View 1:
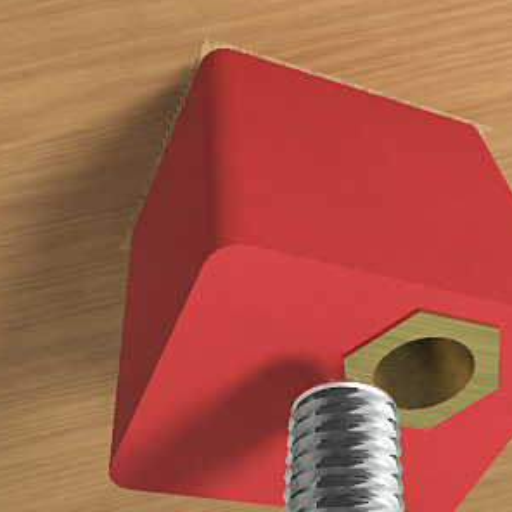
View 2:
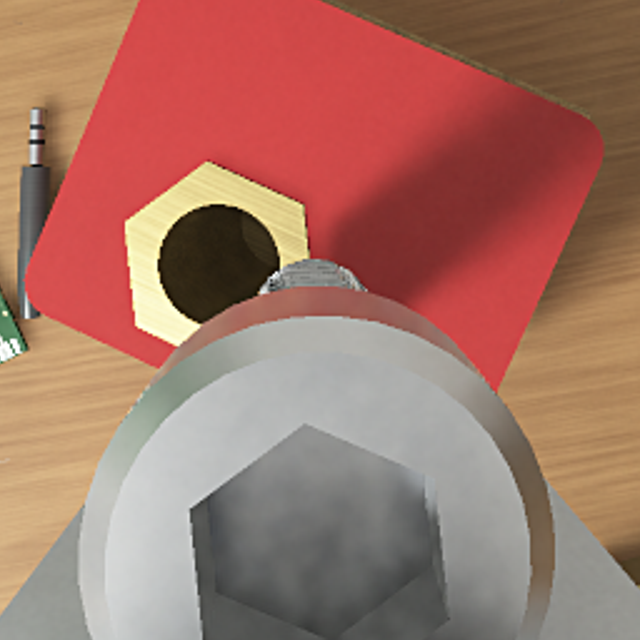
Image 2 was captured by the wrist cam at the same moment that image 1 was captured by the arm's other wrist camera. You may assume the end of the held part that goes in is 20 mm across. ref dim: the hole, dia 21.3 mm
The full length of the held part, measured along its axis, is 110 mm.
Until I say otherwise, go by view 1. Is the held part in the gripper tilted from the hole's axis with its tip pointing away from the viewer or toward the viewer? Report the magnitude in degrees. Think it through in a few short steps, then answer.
Tip at (344, 409)
10 mm back along its center line: (343, 461)
If it were straight, that would be at (353, 459)
The difference has a component of 1.0 px away from the viewer
At about 3.55 px/mm, that's 1.0 / 3.55 = 0.3 mm
Its tail end leans asin(0.3 / 10) = 2° that way, so its tip points toward the viewer
Final answer: Toward, 2 deg
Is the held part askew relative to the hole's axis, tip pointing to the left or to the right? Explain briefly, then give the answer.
Tip at (344, 409)
10 mm back along its center line: (343, 461)
If it were straight, that would be at (353, 459)
The difference has a component of 10.3 px to the left
At about 5.87 px/mm, that's 10.3 / 5.87 = 1.8 mm
Its tail end leans asin(1.8 / 10) = 10° that way, so its tip points to the right
Final answer: Right
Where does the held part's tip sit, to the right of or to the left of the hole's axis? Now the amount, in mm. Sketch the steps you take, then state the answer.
Tip at (344, 409), hole at (423, 374)
Gap along the axis ≈ 10.7 mm
Pushed straight in, it lands at (335, 362)
Its miss has a component of 82.8 px to the left
Scale that way ≈ 5.09 px/mm
Offset = 82.8 / 5.09 = 16.3 mm
Final answer: Left, 16.3 mm
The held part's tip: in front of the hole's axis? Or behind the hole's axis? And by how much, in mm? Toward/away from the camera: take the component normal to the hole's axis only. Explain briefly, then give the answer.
View 1: tip at (344, 409), hole at (423, 374)
View 2: tip at (313, 320), hole at (218, 266)
Let g be the gap along the axis, d the offset away from view 1's camera, and s the offset to the right in view 1
s ≈ -16.3 mm
In view 1 it looks 1.8 mm out along the axis: 0.79 g + 0.61 d + 0.04 s = 1.8
In view 2 it looks 15.3 mm across the axis (down is positive): -0.93 d - 0.37 s = 15.3
Solving: g = 10.8 mm, d = -10.0 mm
Final answer: In front, 10.0 mm
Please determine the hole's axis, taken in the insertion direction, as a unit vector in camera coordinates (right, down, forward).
[-0.16, -0.51, 0.84]
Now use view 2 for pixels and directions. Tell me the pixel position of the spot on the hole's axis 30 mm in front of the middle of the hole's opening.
(167, 299)
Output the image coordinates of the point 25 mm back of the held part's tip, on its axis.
(314, 346)
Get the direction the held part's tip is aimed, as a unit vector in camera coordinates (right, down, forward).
[-0.06, 0.03, 1.00]
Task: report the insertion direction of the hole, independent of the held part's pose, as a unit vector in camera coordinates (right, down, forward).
[0.11, -0.04, 0.99]
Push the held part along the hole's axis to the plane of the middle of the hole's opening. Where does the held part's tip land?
(323, 307)
